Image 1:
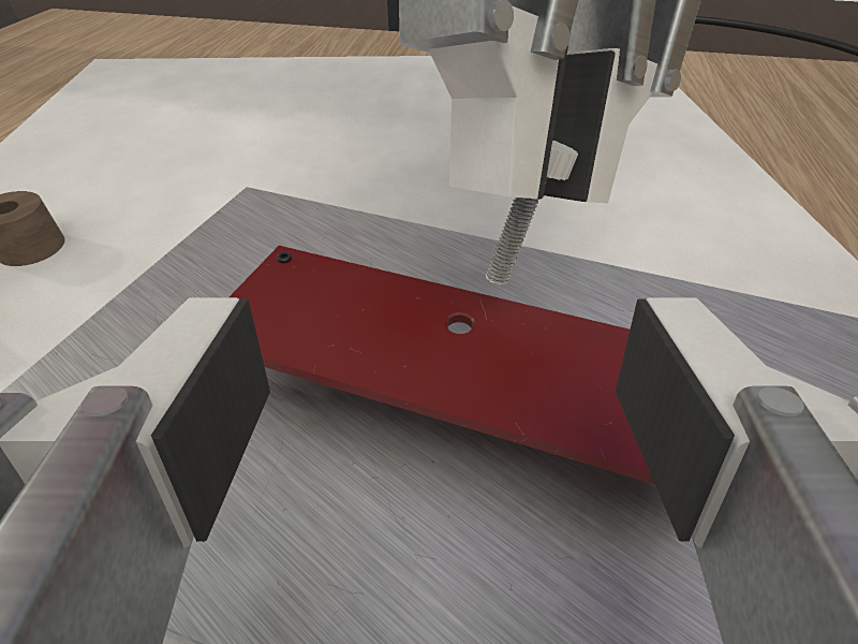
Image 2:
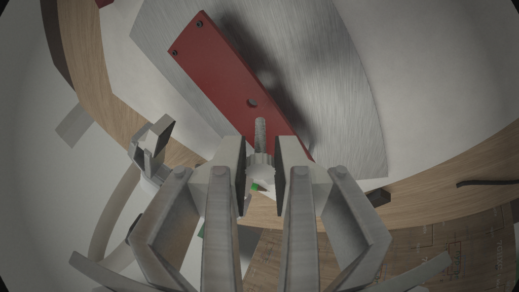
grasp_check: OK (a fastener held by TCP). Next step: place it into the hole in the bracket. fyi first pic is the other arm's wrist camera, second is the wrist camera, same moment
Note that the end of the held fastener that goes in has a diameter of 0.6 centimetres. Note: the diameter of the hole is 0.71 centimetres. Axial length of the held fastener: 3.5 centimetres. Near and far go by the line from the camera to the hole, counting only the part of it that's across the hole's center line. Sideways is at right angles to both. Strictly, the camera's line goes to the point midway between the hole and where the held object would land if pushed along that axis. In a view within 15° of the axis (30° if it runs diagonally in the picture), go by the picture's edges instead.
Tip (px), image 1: (496, 280)
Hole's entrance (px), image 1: (459, 322)
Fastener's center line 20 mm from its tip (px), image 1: (523, 207)
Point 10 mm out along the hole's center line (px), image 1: (461, 294)
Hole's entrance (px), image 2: (251, 103)
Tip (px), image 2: (260, 120)
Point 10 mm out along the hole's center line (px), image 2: (245, 113)
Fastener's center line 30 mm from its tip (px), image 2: (260, 162)
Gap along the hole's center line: 0.0113 m
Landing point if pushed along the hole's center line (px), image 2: (266, 108)
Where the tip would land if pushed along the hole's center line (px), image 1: (492, 311)

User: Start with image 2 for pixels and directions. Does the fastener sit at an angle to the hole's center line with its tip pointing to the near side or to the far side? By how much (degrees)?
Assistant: Far side, 11°

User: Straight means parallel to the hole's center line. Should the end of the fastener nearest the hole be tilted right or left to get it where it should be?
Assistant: right

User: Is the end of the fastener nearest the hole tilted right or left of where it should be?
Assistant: left

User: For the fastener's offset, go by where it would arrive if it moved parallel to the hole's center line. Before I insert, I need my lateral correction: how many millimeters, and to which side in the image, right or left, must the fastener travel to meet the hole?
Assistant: 9.7 mm, left

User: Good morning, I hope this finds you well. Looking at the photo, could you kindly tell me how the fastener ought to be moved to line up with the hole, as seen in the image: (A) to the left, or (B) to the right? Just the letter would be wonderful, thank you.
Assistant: A
